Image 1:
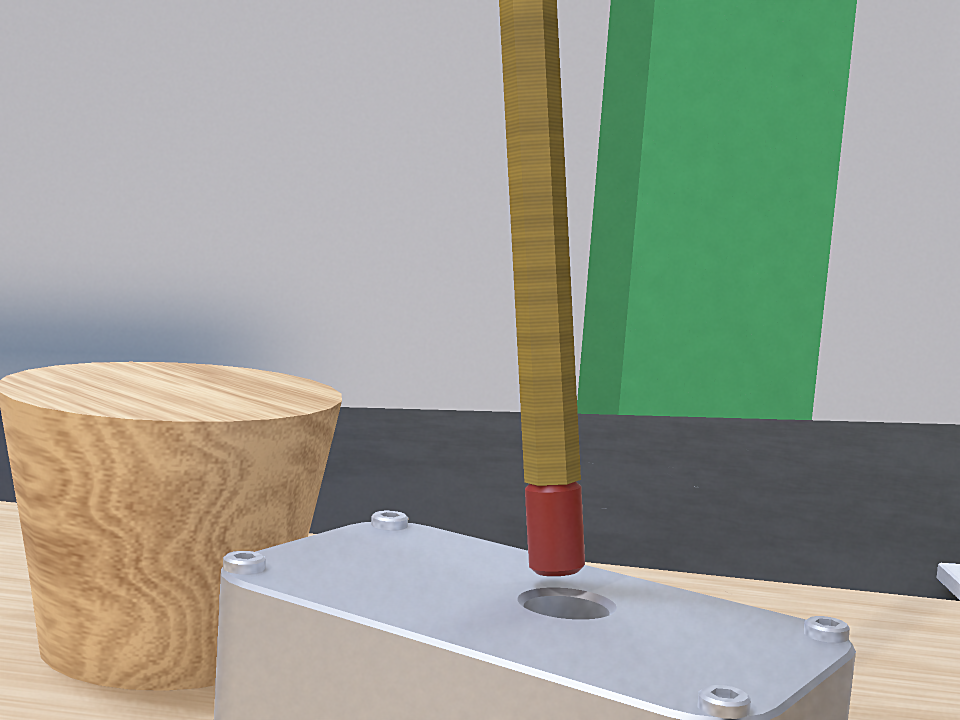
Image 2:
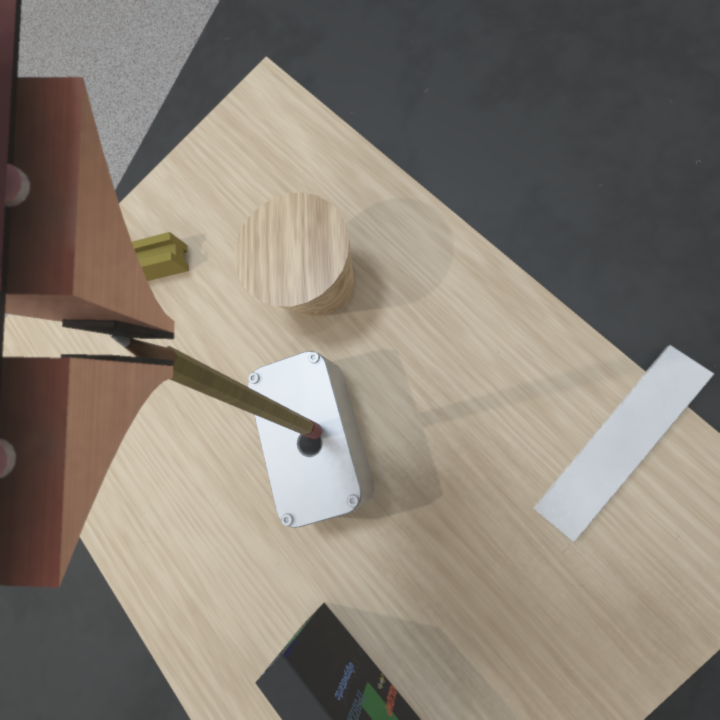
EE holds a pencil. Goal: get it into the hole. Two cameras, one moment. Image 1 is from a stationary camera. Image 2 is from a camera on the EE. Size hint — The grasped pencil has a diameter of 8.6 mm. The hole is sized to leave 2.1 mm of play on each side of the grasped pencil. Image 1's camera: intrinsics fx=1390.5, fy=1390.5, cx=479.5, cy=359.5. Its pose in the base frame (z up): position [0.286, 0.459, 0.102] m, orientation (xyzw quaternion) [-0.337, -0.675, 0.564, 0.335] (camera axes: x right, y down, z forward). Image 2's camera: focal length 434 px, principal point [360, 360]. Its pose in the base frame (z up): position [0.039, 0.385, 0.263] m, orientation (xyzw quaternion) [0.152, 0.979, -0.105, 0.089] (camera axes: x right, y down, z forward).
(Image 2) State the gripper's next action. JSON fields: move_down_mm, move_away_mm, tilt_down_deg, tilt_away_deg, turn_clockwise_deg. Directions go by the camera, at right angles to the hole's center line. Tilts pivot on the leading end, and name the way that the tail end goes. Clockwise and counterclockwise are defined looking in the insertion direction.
{"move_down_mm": 6.4, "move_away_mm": 3.5, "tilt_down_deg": 8, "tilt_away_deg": -3, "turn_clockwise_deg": 0}
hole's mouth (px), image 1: [567, 603]
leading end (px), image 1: [557, 571]
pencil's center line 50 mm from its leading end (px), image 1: [540, 241]
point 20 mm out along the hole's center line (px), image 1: [578, 470]
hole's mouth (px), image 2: [309, 443]
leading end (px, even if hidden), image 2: [315, 431]
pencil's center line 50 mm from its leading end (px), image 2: [274, 411]
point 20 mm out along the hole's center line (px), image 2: [296, 443]
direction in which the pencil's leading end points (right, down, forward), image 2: [0.25, 0.31, 0.92]
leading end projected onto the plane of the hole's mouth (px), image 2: [316, 431]
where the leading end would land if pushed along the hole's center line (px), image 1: [556, 587]
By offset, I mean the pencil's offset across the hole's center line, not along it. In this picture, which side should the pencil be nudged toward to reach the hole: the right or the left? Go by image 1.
It should be nudged toward the right.
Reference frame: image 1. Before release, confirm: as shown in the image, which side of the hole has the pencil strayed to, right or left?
Left
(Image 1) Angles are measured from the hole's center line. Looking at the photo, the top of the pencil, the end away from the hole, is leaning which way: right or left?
left
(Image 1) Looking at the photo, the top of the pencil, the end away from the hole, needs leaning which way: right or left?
right
